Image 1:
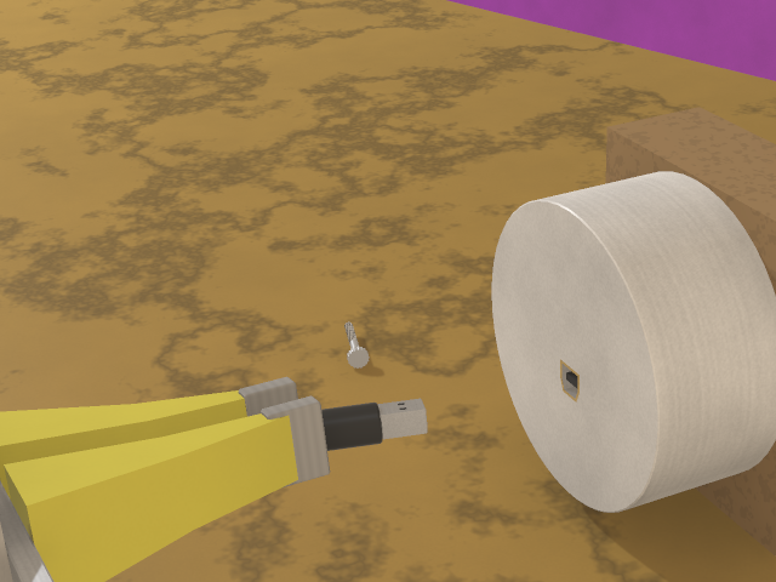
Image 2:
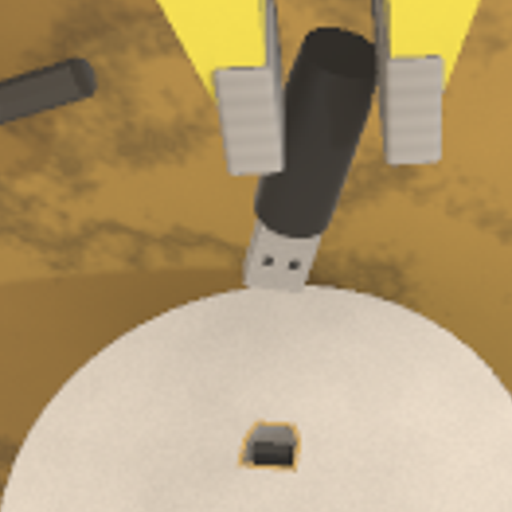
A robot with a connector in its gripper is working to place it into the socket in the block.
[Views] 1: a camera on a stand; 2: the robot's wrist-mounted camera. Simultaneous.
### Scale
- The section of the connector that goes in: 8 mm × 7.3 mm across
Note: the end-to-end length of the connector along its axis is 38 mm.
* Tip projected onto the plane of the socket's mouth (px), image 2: (294, 444)

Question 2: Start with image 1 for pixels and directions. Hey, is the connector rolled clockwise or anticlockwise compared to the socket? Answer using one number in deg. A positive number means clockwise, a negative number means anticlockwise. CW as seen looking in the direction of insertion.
-10.2

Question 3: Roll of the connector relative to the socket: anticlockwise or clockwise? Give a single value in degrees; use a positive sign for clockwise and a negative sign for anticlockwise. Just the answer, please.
-10.2

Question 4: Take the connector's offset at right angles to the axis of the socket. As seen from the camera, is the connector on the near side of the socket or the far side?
far

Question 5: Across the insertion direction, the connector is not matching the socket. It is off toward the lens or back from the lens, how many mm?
Back from the lens, 3.4 mm.

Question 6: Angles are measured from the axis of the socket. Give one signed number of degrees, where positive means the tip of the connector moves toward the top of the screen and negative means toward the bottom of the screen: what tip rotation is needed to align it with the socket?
8.0

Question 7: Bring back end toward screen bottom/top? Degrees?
Toward screen bottom, 8.0°
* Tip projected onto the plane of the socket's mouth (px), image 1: (562, 377)
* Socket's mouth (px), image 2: (271, 445)
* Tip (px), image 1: (424, 416)
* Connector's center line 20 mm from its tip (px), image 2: (305, 166)
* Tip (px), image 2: (272, 271)
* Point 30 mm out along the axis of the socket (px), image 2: (253, 327)
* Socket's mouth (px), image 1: (569, 382)
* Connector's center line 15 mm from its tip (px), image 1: (368, 424)

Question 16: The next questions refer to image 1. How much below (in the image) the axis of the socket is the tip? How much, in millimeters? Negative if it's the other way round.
-1.7

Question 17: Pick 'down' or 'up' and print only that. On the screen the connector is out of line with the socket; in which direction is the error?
up

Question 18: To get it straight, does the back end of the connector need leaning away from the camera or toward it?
Toward the camera
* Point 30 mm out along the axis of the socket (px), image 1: (471, 410)

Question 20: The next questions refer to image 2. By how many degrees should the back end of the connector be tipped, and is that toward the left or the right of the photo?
16.9°, toward the left.

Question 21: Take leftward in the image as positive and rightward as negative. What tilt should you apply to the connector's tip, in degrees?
-16.9°
